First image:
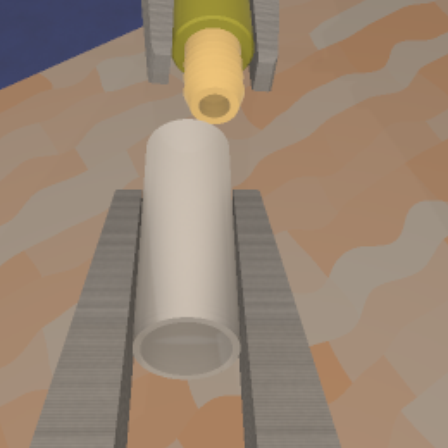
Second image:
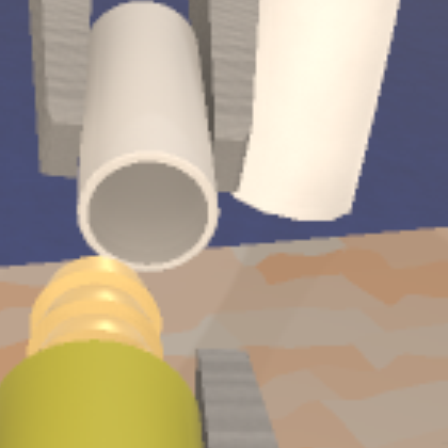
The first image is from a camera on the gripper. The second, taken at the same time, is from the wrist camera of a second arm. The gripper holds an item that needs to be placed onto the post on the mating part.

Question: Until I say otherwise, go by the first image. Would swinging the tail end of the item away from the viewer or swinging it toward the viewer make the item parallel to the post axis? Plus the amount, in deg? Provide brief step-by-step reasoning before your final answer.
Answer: Leading end at [187, 148]
30 mm back along its center line: [186, 283]
If it were straight, that would be at [186, 283]
The difference has a component of 0.0 px away from the viewer
At about 3.86 px/mm, that's 0.0 / 3.86 = 0.0 mm
Its tail end leans asin(0.0 / 30) = 0° that way
Answer: 0 deg
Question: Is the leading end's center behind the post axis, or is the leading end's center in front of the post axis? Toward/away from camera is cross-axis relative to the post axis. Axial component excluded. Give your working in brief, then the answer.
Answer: The first image: leading end at [187, 148], post at [214, 106]
The second image: leading end at [148, 214], post at [96, 298]
Let g be the gap along the axis, d the offset away from the first image's camera, and s the offset to the right in the first image
s ≈ -5.6 mm
In the first image it looks 8.0 mm out along the axis: 0.67 g + 0.74 d + 0.02 s = 8.0
In the second image it looks 9.4 mm out along the axis: 0.59 g - 0.8 d + 0.09 s = 9.4
Solving: g = 14.2 mm, d = -1.9 mm
Answer: in front
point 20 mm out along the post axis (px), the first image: [217, 177]
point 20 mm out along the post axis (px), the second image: [97, 195]
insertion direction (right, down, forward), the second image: [-0.01, 0.39, -0.92]
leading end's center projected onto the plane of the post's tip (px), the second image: [151, 289]
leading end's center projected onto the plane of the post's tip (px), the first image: [188, 99]
